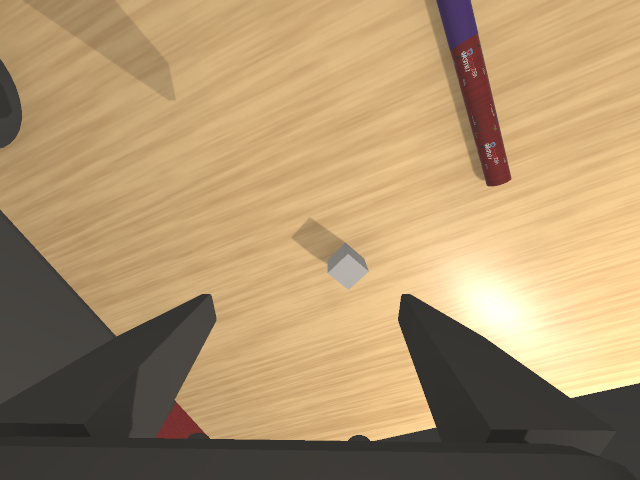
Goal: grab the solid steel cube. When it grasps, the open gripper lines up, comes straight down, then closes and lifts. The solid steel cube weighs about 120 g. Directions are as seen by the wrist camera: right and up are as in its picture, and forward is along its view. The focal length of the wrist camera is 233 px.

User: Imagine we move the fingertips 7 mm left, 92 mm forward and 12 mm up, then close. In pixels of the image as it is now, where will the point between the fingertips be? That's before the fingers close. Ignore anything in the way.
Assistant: (304, 264)

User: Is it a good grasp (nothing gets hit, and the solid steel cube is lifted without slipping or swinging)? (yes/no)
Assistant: no

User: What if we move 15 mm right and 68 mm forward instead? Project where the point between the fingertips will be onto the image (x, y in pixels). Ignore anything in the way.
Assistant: (329, 282)

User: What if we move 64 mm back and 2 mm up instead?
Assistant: (290, 372)
